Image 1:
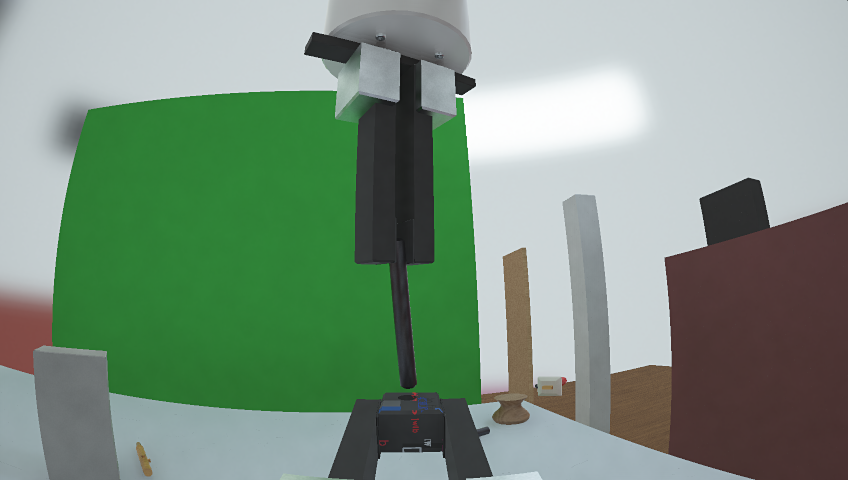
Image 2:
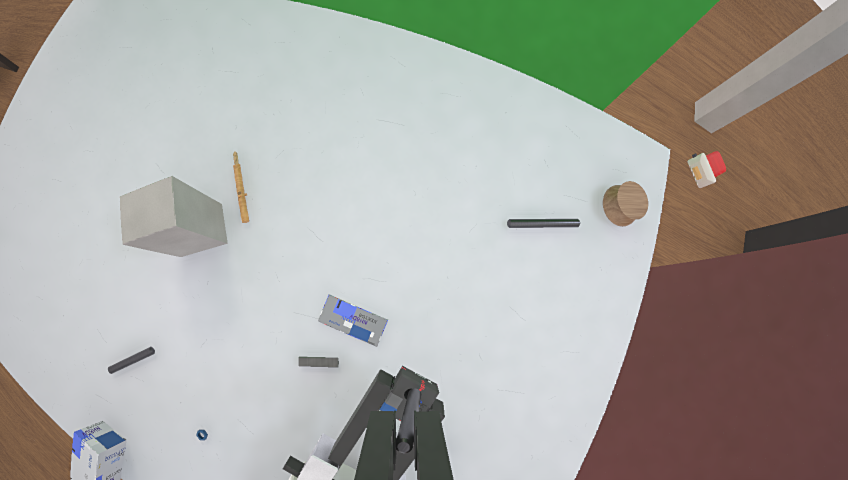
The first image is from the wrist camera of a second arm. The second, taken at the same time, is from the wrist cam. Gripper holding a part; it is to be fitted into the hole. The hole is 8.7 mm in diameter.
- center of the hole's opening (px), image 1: x=407, y=397
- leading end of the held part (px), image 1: x=408, y=387
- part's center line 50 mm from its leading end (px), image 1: x=399, y=282
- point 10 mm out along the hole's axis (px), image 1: x=406, y=377
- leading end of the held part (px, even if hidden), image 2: x=414, y=393
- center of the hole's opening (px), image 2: x=410, y=395
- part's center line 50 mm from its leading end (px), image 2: x=407, y=428
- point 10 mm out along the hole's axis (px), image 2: x=411, y=400
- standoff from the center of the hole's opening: 4 mm
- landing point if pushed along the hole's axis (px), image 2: x=414, y=391
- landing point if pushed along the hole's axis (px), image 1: x=409, y=395

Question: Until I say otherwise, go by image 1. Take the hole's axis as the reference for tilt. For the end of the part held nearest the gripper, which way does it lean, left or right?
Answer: left

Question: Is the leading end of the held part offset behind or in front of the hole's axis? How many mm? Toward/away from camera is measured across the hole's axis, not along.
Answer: behind, 3 mm

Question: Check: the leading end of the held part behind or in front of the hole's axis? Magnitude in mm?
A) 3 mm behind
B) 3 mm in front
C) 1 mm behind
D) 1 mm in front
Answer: A

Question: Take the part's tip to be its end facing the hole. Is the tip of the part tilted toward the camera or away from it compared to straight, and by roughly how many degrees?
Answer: Away from the camera, 3°
